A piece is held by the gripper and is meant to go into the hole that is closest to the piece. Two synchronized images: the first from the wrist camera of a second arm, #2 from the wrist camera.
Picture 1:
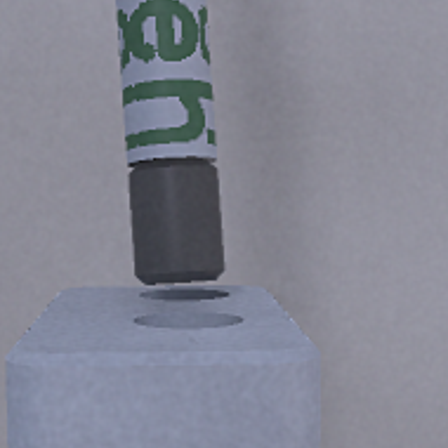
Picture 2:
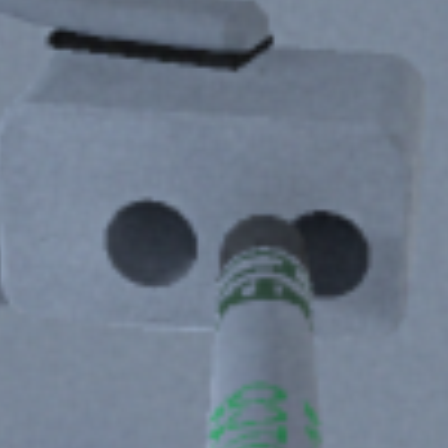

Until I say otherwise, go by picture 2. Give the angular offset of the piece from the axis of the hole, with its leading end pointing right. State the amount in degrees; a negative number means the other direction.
-6

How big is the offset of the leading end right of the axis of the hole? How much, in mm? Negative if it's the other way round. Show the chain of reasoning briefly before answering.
Leading end at (264, 254), hole at (323, 255)
Gap along the axis ≈ 2.1 mm
Pushed straight in, it lands at (266, 247)
Its miss has a component of 56.8 px left
Scale that way ≈ 9.16 px/mm
Offset = 56.8 / 9.16 = 6.2 mm
Answer: -6.2

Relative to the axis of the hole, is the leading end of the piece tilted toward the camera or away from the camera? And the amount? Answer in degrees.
5 deg away

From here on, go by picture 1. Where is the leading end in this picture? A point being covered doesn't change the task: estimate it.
(180, 282)

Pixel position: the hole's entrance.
(184, 294)

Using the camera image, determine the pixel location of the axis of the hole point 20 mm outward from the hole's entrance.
(183, 113)

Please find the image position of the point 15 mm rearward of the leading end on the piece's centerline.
(170, 141)

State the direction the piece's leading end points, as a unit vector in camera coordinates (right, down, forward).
[0.07, 1.00, -0.01]

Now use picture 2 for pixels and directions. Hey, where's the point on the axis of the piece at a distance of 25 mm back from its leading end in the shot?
(264, 332)

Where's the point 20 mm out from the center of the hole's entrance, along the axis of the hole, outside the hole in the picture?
(303, 326)

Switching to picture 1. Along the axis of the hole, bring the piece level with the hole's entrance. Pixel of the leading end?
(180, 301)

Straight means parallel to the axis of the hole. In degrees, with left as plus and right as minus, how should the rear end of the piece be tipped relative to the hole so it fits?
-4°

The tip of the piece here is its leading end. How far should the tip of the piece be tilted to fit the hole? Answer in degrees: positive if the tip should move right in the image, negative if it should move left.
-4°
